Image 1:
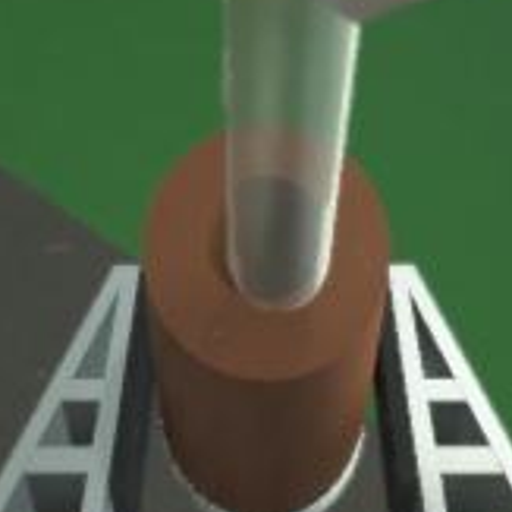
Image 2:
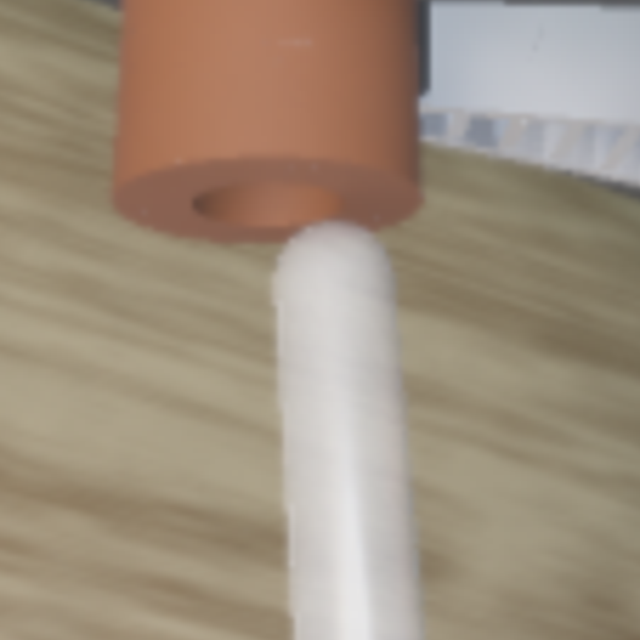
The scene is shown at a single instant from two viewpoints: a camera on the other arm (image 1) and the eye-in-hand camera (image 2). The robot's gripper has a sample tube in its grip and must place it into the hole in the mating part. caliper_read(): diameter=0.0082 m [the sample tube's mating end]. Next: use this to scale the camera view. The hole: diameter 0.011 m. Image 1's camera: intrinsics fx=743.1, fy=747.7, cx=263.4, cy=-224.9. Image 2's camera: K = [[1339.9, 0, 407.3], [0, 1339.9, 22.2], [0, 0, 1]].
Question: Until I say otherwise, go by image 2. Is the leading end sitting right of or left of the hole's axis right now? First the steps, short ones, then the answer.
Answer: Leading end at [330, 224], hole at [269, 205]
Gap along the axis ≈ 1.7 mm
Pushed straight in, it lands at [329, 201]
Its miss has a component of 60.7 px right
Scale that way ≈ 14.02 px/mm
Offset = 60.7 / 14.02 = 4.3 mm
Answer: Right
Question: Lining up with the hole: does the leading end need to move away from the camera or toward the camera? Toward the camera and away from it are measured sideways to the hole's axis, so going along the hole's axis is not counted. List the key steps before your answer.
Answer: Image 2: leading end at [330, 224], hole at [269, 205]
Image 1: leading end at [276, 274], hole at [266, 233]
Let g be the gap along the axis, d the offset away from image 2's camera, and s the offset to the right in image 2
s ≈ 4.3 mm
In image 2 it looks 1.4 mm out along the axis: 0.96 g + 0.28 d - 0.01 s = 1.4
In image 1 it looks 1.0 mm across the axis (right is positive): -1.0 d + 0.04 s = 1.0
Solving: g = 1.7 mm, d = -0.8 mm
Answer: Away
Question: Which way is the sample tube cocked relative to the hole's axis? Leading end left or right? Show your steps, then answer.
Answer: Leading end at [330, 224]
20 mm back along its center line: [351, 523]
If it were straight, that would be at [332, 524]
The difference has a component of 19.0 px right
At about 15.43 px/mm, that's 19.0 / 15.43 = 1.2 mm
Its tail end leans asin(1.2 / 20) = 3° that way, so its leading end points left
Answer: Left
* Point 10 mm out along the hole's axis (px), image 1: [267, 163]
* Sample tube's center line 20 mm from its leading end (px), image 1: [284, 132]
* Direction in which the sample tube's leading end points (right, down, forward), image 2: [-0.09, -0.91, 0.41]
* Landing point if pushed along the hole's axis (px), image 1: [276, 285]
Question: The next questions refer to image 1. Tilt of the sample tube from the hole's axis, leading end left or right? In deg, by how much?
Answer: 0°
